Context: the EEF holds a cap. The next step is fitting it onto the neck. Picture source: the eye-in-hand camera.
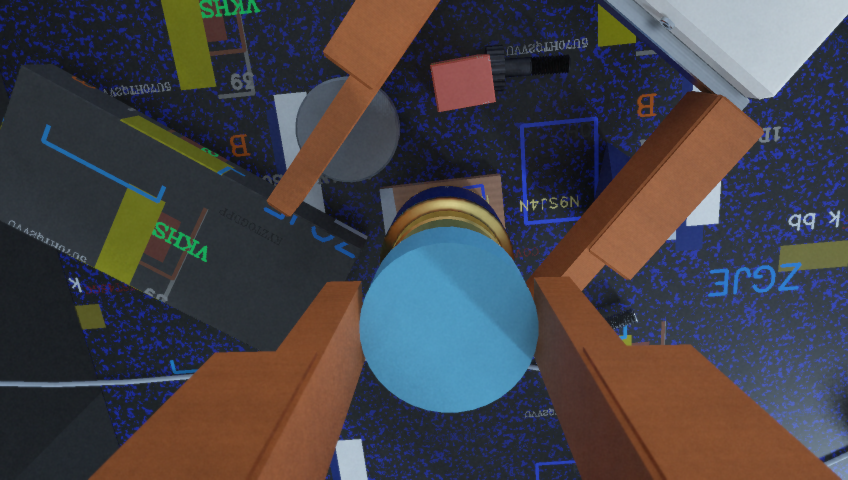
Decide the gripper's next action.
It's lined up and straight, so guide it straight on.
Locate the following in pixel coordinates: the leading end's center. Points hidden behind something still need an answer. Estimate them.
[447, 302]
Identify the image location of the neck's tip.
[447, 276]
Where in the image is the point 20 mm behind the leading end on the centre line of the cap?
[448, 324]
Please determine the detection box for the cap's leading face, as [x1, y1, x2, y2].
[370, 226, 525, 374]
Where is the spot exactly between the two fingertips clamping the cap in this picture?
[448, 316]
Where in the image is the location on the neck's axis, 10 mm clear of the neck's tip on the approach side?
[447, 284]
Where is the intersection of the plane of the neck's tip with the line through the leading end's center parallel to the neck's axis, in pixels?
[447, 276]
